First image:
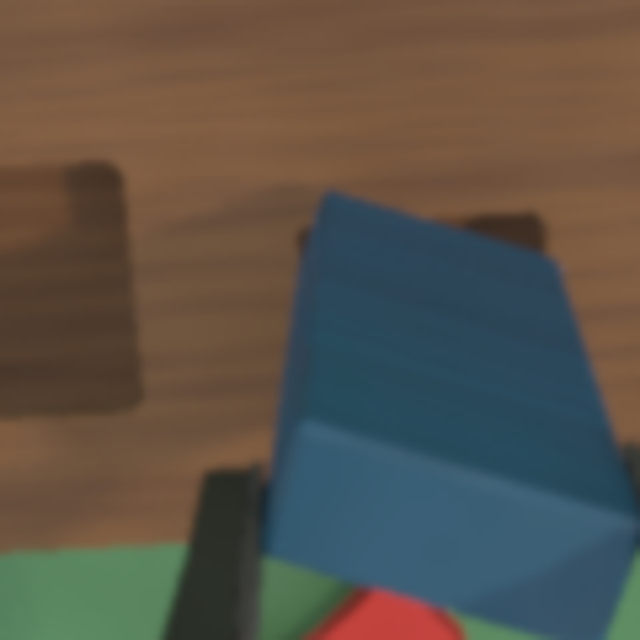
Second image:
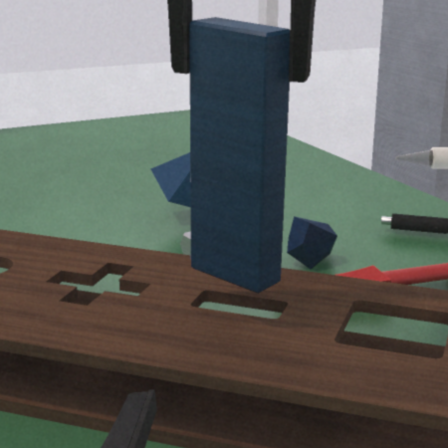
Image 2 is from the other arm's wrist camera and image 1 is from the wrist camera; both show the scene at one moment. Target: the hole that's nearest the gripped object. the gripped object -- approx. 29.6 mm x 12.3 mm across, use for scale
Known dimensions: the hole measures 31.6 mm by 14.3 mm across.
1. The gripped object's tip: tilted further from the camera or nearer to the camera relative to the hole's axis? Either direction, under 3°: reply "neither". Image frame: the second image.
neither

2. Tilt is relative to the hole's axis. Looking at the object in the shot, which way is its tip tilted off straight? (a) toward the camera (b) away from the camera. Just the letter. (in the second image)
b

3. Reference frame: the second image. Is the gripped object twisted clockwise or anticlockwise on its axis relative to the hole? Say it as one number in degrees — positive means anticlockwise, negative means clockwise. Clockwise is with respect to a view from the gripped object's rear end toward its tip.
-21

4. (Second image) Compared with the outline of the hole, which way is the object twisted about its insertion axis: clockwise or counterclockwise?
It's twisted clockwise.

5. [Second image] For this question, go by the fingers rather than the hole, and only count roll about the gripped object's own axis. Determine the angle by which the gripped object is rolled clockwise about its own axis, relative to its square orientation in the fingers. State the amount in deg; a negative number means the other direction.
21

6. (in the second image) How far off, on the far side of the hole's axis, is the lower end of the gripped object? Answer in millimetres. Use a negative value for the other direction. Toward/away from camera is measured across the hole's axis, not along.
-3.9

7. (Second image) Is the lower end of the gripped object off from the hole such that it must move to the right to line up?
Yes

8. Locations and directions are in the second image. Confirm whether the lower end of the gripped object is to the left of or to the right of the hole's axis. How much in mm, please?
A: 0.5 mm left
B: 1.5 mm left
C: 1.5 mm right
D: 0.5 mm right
B

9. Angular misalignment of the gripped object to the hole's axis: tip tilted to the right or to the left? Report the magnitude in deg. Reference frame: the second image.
Left, 1°

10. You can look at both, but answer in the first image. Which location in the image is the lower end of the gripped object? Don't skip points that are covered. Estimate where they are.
[427, 269]

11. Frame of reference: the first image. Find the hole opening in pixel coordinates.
[422, 272]

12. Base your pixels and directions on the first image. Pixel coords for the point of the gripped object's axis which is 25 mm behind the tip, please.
[433, 332]

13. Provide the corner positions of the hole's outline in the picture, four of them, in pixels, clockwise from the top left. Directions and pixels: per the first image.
[294, 225], [545, 210], [548, 318], [301, 332]

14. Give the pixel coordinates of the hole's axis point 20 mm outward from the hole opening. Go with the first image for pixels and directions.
[431, 323]

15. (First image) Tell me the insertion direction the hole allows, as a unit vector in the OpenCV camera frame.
[0.00, -0.27, 0.96]

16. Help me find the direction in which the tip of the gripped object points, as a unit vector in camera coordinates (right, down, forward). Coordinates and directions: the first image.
[0.03, -0.25, 0.97]

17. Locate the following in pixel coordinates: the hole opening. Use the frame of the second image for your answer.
[239, 303]

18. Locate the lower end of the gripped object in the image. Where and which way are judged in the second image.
[235, 275]

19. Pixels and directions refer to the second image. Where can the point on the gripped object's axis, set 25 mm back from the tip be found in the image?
[236, 205]

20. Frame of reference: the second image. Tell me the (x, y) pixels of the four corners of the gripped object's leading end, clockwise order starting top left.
[193, 268], [213, 259], [277, 282], [258, 293]

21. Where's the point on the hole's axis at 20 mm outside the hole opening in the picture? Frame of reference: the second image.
[239, 249]

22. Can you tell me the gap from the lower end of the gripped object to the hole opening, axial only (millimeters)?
12.3 mm

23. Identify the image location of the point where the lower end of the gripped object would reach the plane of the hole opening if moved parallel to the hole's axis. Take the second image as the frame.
[235, 308]

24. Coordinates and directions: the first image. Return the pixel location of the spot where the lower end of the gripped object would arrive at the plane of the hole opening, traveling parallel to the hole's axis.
[422, 240]

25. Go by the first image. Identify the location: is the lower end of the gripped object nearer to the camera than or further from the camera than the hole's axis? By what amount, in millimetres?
Nearer, 4.2 mm

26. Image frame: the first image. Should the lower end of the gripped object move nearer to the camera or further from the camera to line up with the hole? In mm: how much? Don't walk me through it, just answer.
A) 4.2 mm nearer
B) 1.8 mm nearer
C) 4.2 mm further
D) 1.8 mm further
C

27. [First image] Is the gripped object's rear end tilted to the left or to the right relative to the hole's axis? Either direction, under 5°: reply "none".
none

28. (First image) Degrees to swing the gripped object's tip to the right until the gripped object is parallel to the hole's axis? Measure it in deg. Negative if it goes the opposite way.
-1
